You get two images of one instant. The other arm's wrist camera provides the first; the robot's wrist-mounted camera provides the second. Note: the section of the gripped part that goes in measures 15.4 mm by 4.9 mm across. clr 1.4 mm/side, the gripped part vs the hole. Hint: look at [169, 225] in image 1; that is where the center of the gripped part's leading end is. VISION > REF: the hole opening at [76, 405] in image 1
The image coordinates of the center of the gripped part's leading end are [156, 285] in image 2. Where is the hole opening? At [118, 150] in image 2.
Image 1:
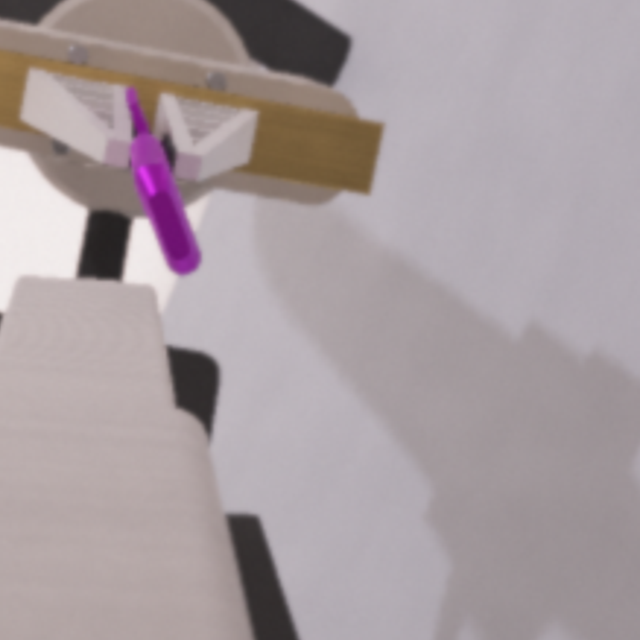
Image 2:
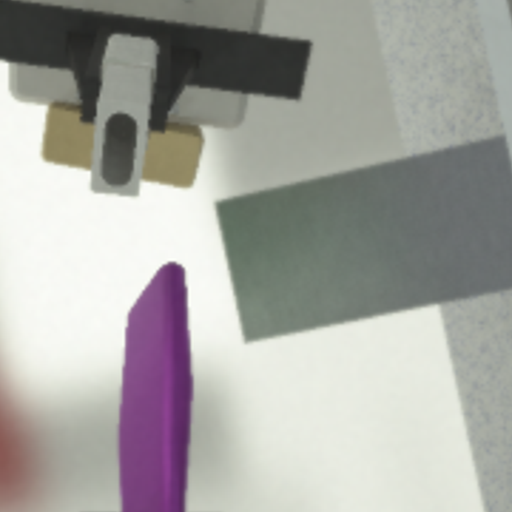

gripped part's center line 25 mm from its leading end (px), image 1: [161, 193]
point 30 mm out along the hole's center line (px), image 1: [83, 316]
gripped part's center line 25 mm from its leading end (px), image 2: [155, 364]
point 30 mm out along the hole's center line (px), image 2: [111, 199]
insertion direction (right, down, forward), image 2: [-0.01, -0.48, 0.88]
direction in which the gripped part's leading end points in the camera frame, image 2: [-0.01, -0.48, 0.88]
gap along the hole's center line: 5.07 cm
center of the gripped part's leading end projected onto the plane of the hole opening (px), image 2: [156, 183]
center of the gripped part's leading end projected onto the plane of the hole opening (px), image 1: [198, 336]

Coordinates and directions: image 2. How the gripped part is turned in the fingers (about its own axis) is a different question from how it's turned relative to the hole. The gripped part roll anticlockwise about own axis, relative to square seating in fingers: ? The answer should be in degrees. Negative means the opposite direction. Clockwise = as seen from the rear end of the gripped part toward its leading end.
-32

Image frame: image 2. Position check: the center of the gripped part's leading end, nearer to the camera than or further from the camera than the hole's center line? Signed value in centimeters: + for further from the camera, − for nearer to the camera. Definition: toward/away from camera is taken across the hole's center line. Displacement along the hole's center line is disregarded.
0.74

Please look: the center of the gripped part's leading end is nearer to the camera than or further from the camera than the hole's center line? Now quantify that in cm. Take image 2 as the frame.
0.74 cm further

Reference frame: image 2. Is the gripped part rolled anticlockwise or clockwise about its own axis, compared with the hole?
clockwise

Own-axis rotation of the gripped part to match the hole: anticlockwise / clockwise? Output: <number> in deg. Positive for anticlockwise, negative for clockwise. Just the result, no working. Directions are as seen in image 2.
25

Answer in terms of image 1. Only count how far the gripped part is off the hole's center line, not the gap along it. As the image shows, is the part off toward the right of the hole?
Yes

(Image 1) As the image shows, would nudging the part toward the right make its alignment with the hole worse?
Yes
